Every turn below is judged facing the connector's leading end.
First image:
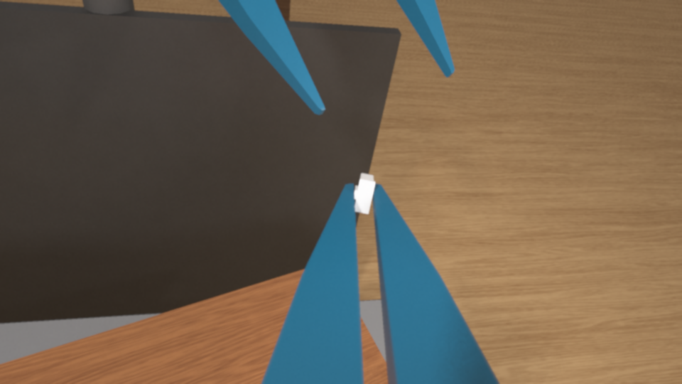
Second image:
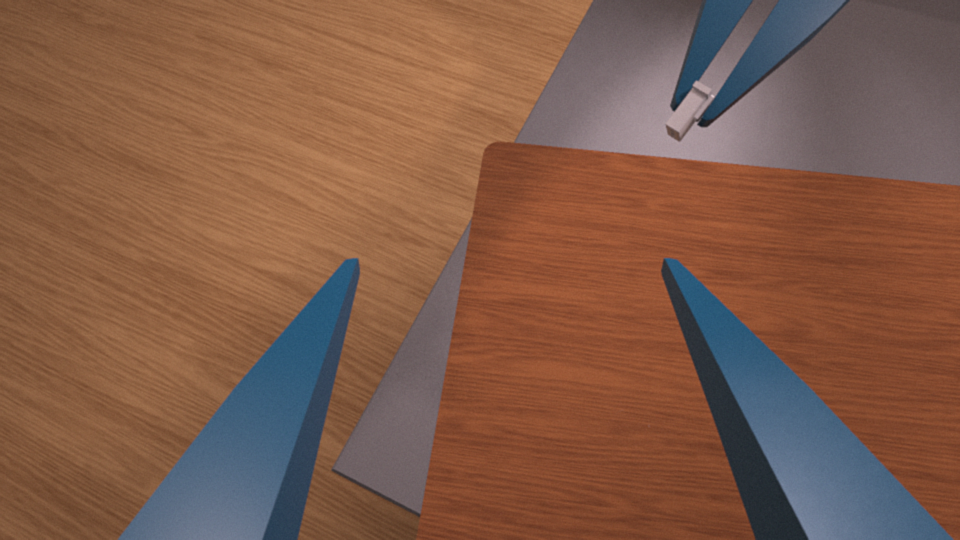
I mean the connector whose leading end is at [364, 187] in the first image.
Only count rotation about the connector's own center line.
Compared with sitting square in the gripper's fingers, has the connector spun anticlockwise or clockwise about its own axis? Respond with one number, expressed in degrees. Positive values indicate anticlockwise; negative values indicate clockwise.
11

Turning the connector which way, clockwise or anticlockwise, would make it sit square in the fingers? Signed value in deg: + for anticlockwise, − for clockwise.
-11

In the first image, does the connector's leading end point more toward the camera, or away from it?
Away
